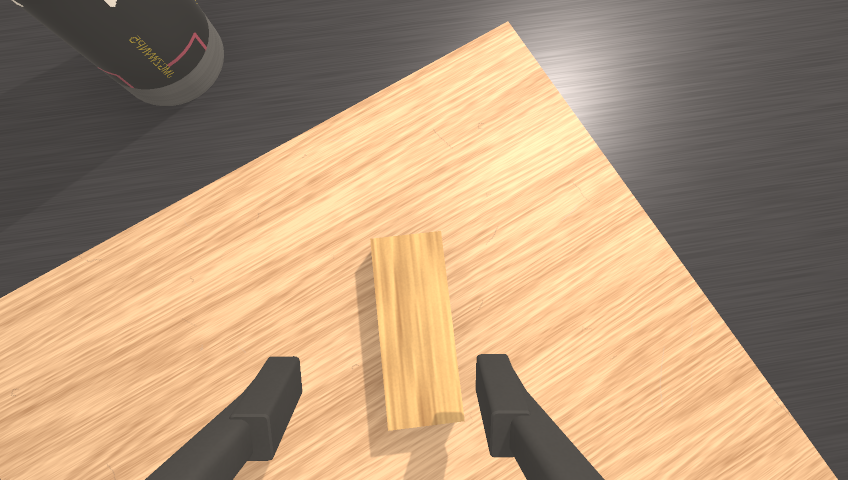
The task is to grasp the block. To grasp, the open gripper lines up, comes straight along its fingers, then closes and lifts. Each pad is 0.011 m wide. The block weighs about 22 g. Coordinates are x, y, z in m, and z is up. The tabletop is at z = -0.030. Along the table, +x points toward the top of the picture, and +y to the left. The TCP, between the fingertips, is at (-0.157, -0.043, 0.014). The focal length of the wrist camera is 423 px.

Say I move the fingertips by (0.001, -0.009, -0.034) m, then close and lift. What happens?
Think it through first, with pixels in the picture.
Open fingertips: (347, 361) and (486, 359)
Their height above the table: 0.009 m
Way in: clear.
The fingers overlap it by 0.012 m from their tips.
Width at the pads: 0.029 m
Once gripped, the pads press on it about 5° from head-on.
Weight: about 22 g
Center of mass: (415, 326)
The pads can hold that.
Answer: It's held firmly, and lifts cleanly.
